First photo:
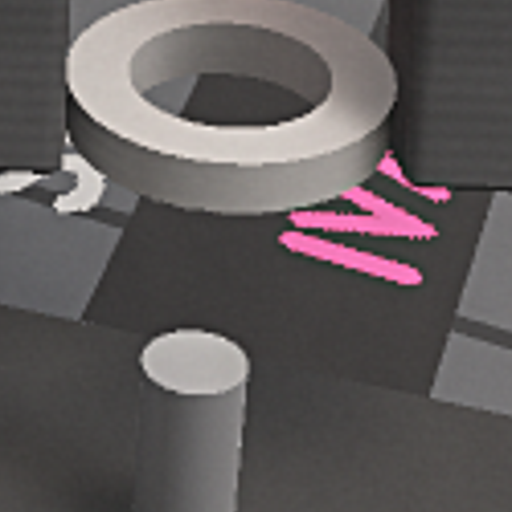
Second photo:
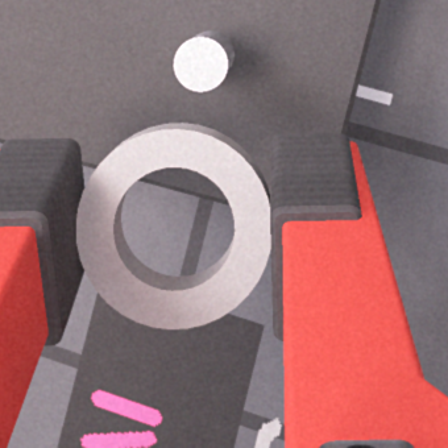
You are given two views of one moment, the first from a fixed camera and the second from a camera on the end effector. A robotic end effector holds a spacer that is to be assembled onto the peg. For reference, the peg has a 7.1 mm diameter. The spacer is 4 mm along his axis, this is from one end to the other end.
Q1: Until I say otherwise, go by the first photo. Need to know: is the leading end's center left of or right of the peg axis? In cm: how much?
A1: Right, 0.1 cm
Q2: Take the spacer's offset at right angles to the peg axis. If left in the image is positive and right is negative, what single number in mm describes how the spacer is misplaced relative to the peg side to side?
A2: -1 mm
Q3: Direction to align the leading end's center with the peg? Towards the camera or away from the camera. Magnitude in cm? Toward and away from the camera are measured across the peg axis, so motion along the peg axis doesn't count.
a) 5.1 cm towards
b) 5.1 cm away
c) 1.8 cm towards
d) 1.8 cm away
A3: c
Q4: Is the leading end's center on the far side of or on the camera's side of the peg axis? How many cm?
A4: Far side, 1.8 cm
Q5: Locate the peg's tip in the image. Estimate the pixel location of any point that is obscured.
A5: (194, 362)
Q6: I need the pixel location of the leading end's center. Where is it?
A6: (225, 125)
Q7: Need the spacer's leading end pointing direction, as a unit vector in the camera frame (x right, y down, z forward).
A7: [0.06, 0.83, 0.55]
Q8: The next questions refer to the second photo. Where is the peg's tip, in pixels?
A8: (200, 64)
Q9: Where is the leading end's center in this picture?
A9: (179, 217)
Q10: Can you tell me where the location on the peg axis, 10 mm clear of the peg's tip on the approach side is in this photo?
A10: (192, 73)
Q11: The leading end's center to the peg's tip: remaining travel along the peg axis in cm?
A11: 0.8 cm
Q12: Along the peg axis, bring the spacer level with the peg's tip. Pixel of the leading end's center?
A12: (187, 198)
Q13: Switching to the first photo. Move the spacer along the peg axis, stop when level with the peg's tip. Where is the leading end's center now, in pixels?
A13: (217, 216)
